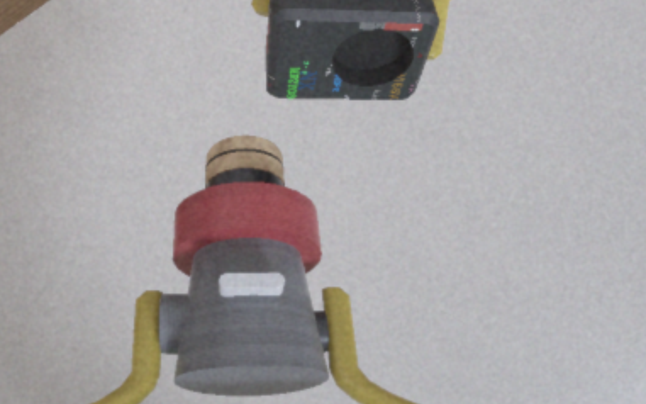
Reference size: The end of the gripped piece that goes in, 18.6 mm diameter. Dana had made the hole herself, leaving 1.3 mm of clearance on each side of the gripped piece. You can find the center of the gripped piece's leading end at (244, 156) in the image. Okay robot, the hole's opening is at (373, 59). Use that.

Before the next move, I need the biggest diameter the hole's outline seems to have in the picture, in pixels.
83

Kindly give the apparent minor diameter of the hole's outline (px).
56

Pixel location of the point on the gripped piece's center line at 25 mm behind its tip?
(246, 249)

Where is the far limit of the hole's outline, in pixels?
(372, 86)

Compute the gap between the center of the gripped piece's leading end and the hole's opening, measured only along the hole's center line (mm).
20

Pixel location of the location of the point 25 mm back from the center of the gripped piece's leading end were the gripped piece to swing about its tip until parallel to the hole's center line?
(243, 250)

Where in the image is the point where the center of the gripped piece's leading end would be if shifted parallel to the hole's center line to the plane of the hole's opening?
(244, 93)

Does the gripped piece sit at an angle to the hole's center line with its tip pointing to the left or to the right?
Left

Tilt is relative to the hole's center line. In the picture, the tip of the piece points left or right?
left

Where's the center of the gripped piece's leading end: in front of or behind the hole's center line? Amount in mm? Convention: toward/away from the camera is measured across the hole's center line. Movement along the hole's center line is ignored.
9 mm behind

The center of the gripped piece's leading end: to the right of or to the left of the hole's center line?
Left

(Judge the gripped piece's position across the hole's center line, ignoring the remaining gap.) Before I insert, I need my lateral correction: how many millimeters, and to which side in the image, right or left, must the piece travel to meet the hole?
34 mm, right
